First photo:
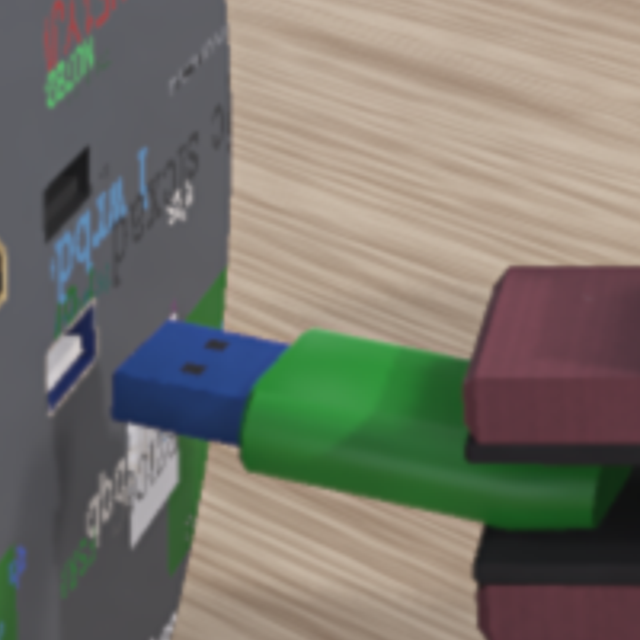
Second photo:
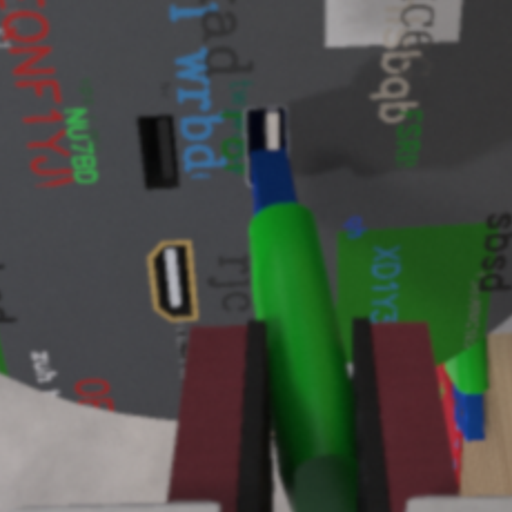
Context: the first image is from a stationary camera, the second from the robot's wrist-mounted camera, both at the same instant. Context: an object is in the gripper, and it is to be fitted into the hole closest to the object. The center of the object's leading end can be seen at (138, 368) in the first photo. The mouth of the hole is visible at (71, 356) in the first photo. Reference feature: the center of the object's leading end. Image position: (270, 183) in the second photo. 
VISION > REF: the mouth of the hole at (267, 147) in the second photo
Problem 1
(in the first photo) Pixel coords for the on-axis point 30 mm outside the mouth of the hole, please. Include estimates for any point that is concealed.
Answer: (426, 389)
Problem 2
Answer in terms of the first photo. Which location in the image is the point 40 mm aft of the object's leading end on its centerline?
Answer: (610, 467)
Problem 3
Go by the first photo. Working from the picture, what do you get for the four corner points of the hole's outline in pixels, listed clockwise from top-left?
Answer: (94, 299), (95, 357), (48, 415), (46, 355)
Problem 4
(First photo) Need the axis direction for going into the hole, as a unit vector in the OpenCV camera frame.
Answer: [-0.97, -0.07, 0.24]
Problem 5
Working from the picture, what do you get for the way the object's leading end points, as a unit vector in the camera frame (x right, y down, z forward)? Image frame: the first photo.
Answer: [-0.94, -0.17, 0.30]
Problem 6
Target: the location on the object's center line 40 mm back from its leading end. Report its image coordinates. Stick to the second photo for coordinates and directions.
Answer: (325, 492)
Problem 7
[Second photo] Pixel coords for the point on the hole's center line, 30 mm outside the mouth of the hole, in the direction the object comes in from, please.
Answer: (280, 324)
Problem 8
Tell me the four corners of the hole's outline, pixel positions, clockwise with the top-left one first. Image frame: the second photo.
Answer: (245, 108), (285, 106), (287, 183), (249, 185)
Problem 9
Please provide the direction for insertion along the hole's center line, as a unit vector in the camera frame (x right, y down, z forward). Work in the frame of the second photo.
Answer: [-0.08, -0.49, 0.87]
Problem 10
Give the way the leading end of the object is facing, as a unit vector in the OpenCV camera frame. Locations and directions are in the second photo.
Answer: [-0.15, -0.57, 0.81]
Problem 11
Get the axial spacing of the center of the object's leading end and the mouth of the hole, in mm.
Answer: 6 mm
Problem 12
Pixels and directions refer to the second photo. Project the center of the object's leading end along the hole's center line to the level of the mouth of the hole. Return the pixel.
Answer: (267, 153)
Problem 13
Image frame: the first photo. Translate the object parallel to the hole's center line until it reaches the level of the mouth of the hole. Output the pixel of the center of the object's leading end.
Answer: (68, 361)
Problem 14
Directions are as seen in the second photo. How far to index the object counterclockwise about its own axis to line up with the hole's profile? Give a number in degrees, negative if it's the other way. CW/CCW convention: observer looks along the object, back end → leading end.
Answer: -1
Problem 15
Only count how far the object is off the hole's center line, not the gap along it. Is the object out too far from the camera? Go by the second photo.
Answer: Yes
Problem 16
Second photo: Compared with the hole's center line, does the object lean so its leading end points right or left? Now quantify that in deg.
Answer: Left, 4°
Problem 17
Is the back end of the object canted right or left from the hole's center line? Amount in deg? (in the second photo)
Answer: Right, 4°
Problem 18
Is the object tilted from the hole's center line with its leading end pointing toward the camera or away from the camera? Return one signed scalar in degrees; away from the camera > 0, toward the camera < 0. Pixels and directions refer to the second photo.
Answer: -5
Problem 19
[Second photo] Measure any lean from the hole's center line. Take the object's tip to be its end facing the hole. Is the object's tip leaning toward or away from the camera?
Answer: It's leaning toward the camera.
